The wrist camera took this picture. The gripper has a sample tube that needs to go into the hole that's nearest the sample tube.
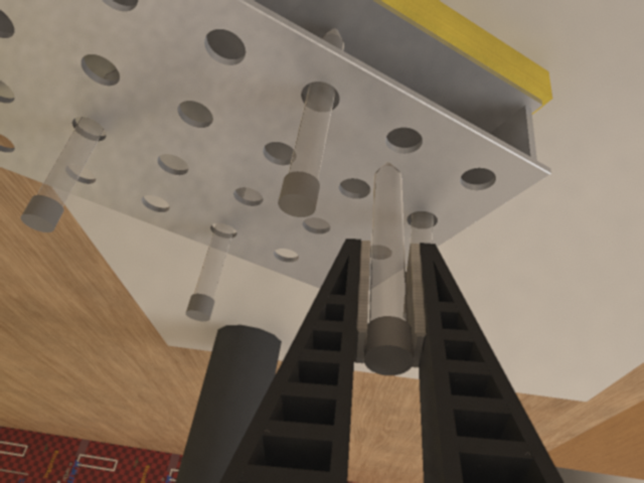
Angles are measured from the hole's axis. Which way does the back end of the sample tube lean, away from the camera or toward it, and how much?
Toward the camera, 17 degrees.
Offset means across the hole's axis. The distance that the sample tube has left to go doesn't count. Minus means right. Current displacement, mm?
5 mm
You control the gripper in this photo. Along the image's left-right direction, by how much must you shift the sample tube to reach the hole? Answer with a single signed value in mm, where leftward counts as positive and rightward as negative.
-5 mm
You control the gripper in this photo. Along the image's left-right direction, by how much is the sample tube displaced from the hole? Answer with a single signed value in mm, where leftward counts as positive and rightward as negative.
+5 mm
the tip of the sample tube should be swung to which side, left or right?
right
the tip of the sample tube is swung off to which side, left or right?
left
